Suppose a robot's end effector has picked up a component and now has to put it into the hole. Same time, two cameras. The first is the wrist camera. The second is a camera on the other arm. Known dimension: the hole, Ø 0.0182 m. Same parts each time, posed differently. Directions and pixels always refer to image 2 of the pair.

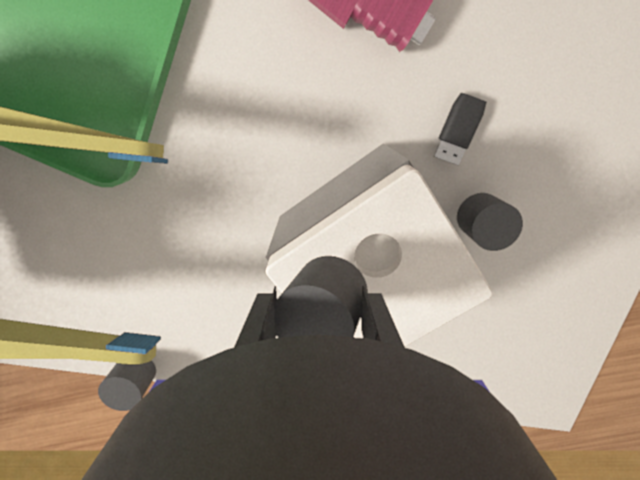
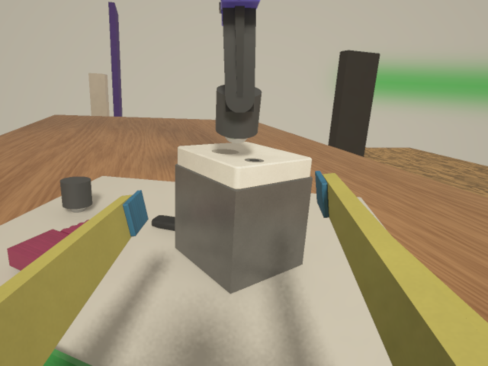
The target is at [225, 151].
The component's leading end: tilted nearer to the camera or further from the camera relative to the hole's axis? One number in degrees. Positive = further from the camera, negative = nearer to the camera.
+16
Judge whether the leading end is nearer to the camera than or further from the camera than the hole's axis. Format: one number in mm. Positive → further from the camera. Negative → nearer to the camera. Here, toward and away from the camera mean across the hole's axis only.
-16

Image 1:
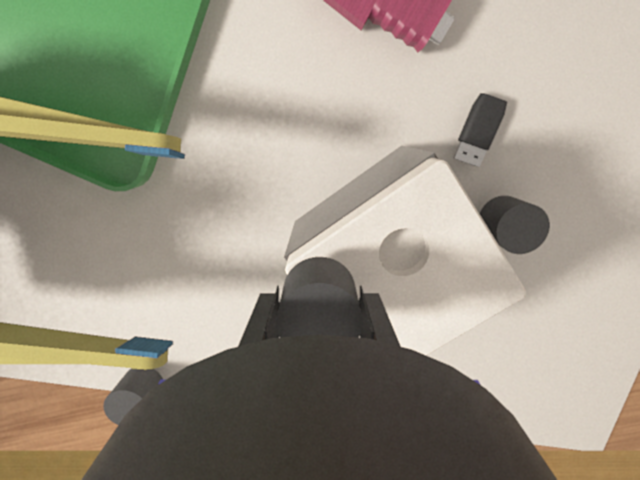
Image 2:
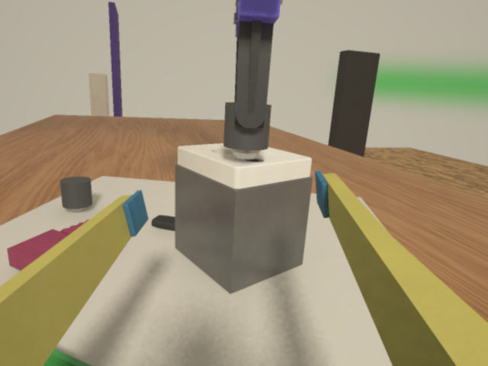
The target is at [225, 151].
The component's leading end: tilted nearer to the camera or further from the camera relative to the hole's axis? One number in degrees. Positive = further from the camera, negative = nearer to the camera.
-1
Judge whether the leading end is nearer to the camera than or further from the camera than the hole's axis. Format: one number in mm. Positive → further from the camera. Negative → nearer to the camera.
-30
